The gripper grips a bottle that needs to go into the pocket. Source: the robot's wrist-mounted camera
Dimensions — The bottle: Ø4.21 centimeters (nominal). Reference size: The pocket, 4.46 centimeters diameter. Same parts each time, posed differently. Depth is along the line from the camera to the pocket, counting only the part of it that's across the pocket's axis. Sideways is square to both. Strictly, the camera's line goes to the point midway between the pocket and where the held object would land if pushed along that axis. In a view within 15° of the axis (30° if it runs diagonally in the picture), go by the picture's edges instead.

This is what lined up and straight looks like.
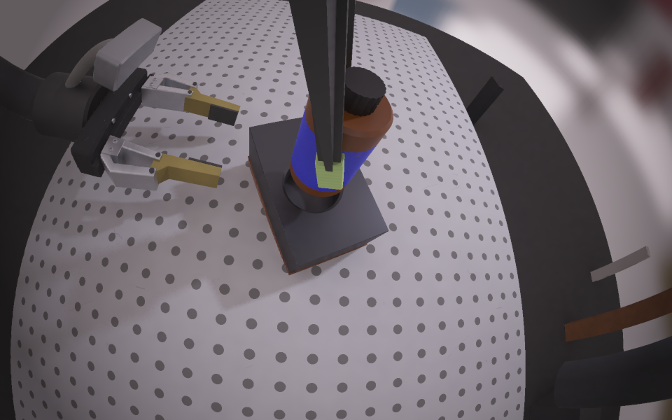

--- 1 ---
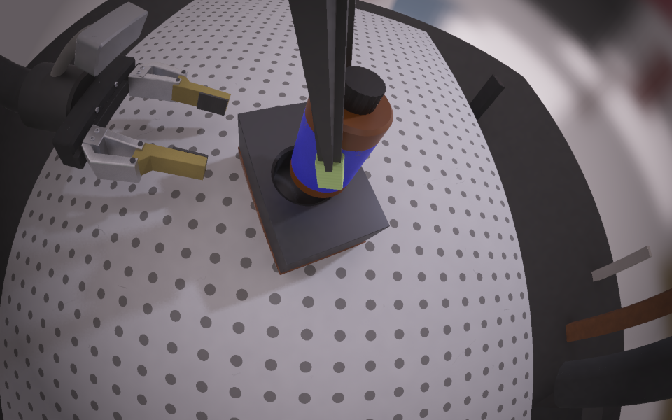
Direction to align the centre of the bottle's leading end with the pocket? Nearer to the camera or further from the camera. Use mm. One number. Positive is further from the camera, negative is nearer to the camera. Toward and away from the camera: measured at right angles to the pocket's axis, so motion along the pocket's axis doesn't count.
-3.8

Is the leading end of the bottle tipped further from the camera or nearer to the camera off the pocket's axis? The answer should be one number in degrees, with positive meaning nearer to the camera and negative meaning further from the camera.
1

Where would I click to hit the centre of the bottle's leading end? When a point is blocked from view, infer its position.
(319, 171)

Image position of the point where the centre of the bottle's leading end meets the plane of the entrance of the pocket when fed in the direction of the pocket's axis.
(318, 173)

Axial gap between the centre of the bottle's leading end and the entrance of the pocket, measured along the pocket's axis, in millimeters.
3.3 mm

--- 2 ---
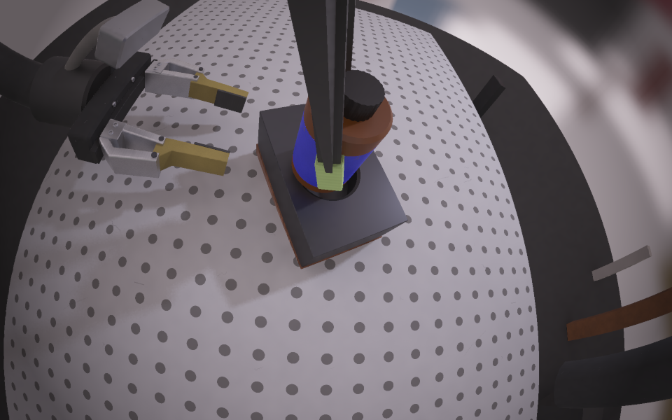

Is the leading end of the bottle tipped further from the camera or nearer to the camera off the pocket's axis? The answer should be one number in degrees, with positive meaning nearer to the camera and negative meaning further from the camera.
-5

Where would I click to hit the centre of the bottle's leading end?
(321, 165)

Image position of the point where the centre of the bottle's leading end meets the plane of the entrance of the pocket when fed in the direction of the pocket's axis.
(319, 168)

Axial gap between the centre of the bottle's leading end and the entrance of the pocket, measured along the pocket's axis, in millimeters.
3.9 mm

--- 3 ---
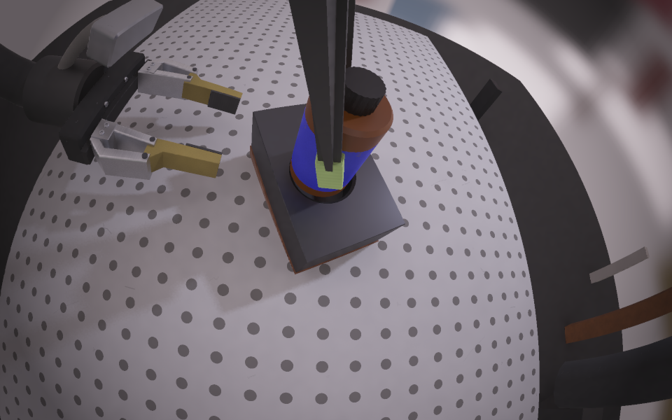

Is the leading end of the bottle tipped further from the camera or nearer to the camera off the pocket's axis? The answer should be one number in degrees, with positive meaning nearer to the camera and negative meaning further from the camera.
-1

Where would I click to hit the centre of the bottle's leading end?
(319, 170)

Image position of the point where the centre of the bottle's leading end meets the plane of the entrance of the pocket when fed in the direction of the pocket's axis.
(319, 170)

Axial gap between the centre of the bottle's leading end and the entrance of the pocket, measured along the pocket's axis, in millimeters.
0.6 mm

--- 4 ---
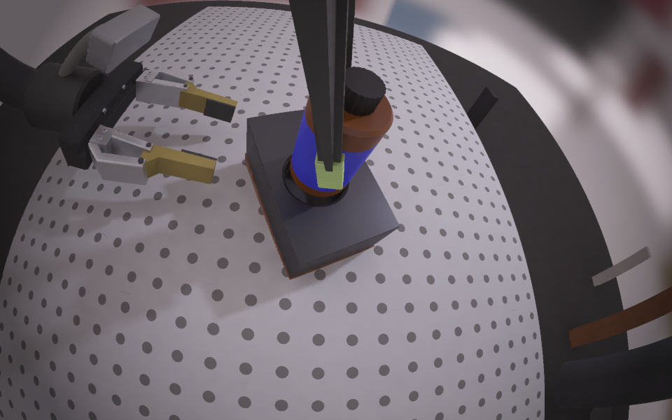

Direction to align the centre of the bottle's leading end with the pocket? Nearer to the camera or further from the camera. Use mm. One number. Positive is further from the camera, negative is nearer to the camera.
-2.5

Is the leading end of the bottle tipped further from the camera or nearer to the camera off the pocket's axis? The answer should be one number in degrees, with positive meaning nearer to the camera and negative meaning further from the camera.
-4

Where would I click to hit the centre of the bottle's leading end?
(319, 170)

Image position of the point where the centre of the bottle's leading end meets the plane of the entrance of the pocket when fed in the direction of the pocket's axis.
(318, 173)

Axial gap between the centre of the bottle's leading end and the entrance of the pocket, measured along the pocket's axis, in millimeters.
4.0 mm

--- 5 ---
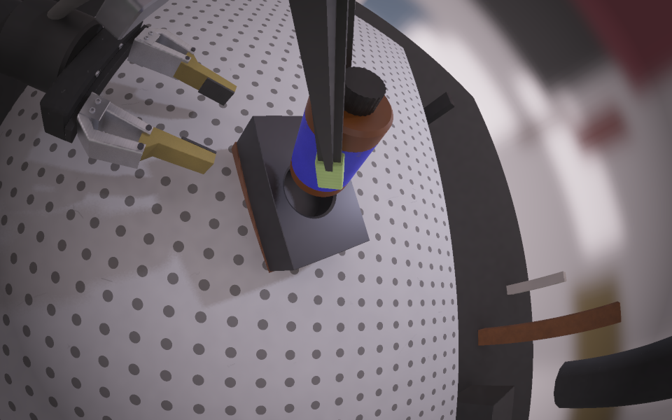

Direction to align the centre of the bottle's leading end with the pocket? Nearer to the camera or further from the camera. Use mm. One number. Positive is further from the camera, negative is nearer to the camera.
3.2

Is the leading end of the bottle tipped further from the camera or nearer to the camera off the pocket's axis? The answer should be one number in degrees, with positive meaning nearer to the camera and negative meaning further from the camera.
-12

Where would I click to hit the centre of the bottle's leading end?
(319, 170)

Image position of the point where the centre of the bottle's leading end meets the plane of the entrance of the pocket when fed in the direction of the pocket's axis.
(303, 181)

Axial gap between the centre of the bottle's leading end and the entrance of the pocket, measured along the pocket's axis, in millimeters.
23.9 mm

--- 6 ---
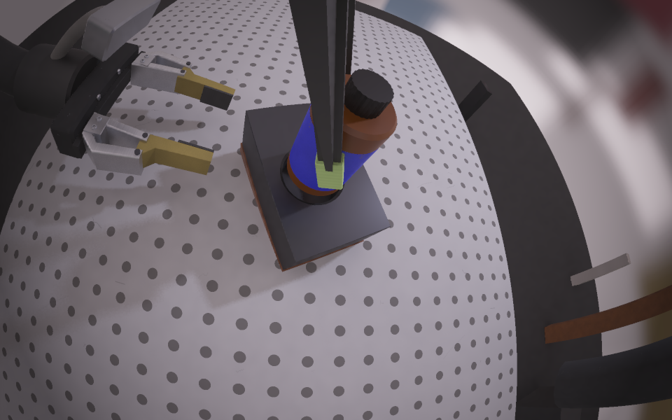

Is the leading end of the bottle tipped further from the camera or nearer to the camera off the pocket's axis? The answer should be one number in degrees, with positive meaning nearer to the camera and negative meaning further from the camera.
0

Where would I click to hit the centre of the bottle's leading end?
(316, 168)

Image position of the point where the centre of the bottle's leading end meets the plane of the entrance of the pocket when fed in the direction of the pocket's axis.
(313, 173)

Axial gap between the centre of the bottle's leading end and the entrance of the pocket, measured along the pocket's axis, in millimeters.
6.7 mm

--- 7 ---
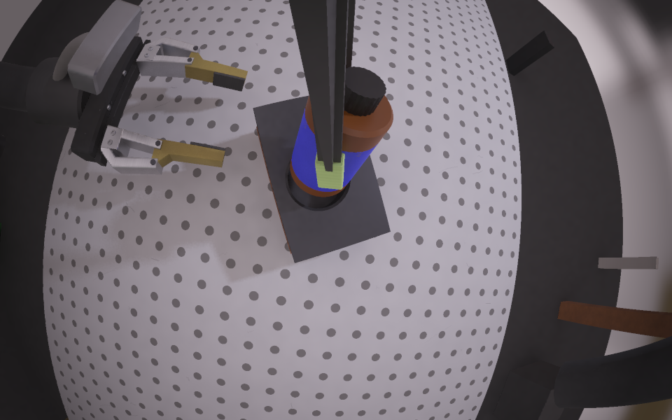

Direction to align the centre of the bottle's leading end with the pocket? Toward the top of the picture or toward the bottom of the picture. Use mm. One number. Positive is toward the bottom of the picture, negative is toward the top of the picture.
4.2

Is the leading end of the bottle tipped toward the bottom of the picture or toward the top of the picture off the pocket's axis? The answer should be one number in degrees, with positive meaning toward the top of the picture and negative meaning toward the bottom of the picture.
-20

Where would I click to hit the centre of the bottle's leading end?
(319, 170)

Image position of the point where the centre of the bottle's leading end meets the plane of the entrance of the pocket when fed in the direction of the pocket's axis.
(317, 172)

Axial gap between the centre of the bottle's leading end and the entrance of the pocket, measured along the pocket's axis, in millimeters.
Hard to tell from nearly end-on: roughly 0 to 13 mm. A look from the side would help.
